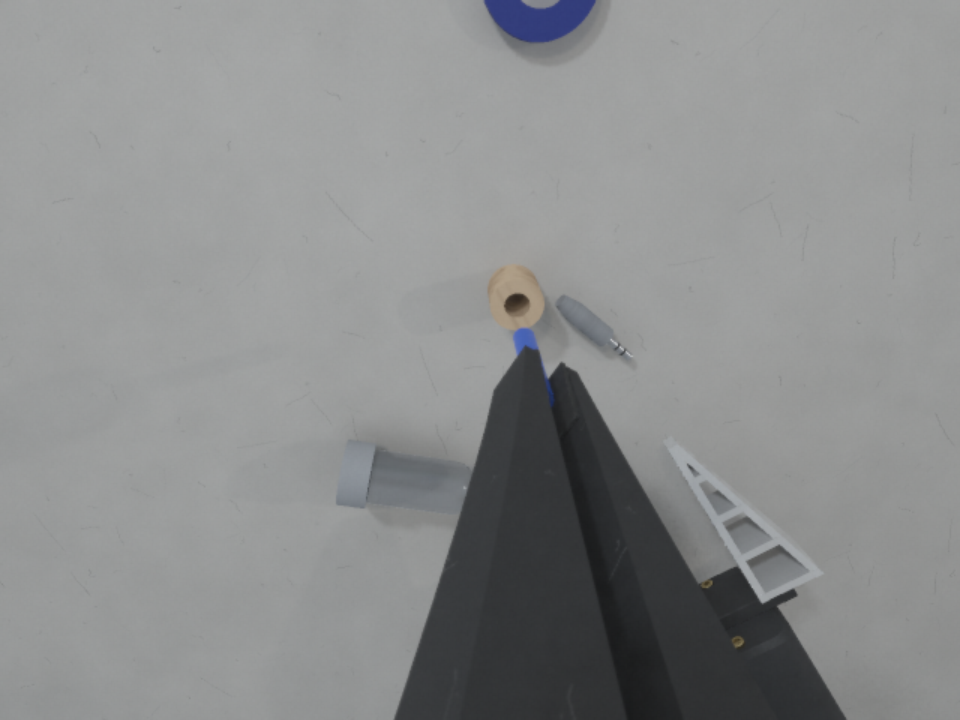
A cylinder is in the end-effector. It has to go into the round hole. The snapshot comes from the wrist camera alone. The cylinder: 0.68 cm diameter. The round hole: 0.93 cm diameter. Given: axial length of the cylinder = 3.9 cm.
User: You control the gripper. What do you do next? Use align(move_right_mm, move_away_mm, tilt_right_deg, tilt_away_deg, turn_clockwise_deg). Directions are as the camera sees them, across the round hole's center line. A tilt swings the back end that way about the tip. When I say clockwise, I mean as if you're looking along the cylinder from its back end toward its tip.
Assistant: align(0.5, 0.0, 0, 0, 0)
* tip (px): (523, 337)
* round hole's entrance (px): (517, 305)
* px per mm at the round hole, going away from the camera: 2.6
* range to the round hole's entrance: 20.7 cm
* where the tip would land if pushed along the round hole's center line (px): (515, 305)
